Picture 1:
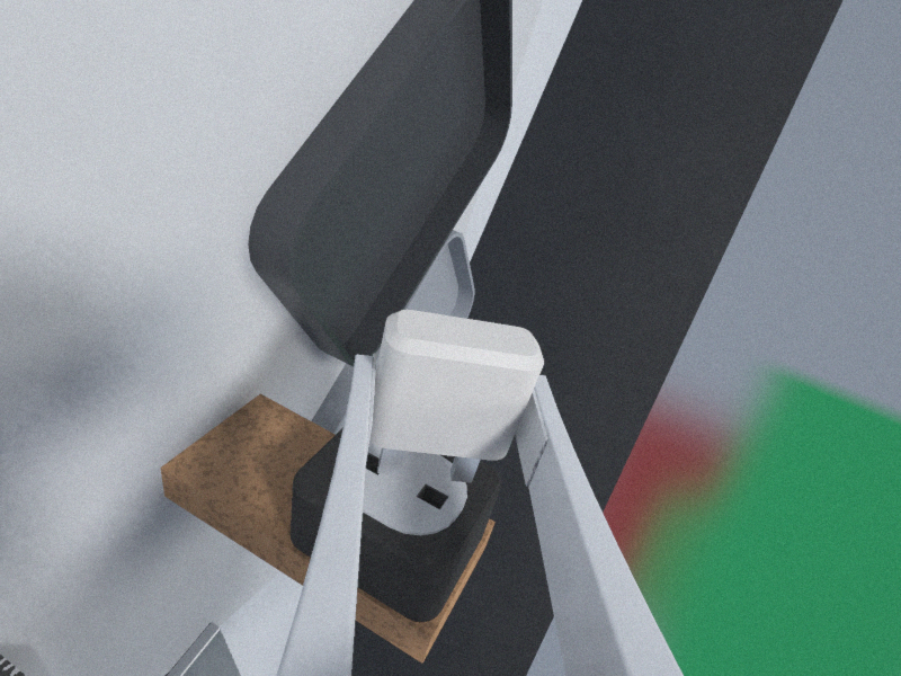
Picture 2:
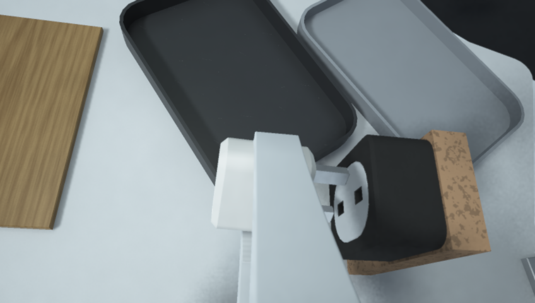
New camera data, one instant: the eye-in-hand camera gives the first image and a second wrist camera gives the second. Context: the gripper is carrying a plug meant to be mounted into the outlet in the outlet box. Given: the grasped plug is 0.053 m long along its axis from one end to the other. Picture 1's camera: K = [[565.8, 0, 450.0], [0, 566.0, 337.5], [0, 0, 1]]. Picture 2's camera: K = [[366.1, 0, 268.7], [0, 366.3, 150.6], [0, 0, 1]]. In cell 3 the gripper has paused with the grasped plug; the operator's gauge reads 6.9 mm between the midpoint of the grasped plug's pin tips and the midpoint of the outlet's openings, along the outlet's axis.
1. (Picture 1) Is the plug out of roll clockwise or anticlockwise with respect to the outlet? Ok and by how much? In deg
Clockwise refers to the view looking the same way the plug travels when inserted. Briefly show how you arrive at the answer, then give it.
Across its leading end, its midline runs from [377, 469] to [470, 478]
Matched to the outlet, that would run from [385, 451] to [466, 497]
So it's rolled about 31° anticlockwise
Final answer: anticlockwise, 31°

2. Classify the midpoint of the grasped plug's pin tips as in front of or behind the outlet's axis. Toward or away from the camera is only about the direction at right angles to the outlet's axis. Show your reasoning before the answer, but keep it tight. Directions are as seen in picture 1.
Picture 1: leading end at [424, 474], outlet at [401, 479]
Picture 2: leading end at [339, 196], outlet at [348, 202]
Let g be the gap along the axis, d the offset away from picture 1's camera, and s the offset to the right in picture 1
s ≈ 6.4 mm
In picture 1 it looks 2.9 mm out along the axis: 0.65 g + 0.76 d - 0.02 s = 2.9
In picture 2 it looks 4.2 mm out along the axis: 0.94 g + 0.21 d - 0.29 s = 4.2
Solving: g = 6.9 mm, d = -1.9 mm
Final answer: in front

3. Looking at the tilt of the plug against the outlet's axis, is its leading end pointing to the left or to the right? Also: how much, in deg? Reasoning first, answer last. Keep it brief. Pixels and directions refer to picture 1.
Leading end at [424, 474]
50 mm back along its center line: [465, 341]
If it were straight, that would be at [458, 341]
The difference has a component of 7.1 px to the right
At about 4.0 px/mm, that's 7.1 / 4.0 = 1.8 mm
Its back end leans asin(1.8 / 50) = 2° that way, so its leading end points to the left
Final answer: left, 2°

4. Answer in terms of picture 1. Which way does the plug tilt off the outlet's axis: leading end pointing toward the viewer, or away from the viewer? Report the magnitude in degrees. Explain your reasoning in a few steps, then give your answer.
If it were straight, the plug would be seen about 42° from end-on
It's seen about 42° from end-on
Its back end leans 42 - 42 = 0°
Final answer: 0°
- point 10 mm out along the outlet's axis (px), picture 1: [406, 457]
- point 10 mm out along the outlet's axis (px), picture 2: [327, 201]
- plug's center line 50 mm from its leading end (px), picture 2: [222, 184]
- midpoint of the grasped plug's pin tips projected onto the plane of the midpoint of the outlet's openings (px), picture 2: [354, 197]
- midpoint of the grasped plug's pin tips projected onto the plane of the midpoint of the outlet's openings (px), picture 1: [421, 488]
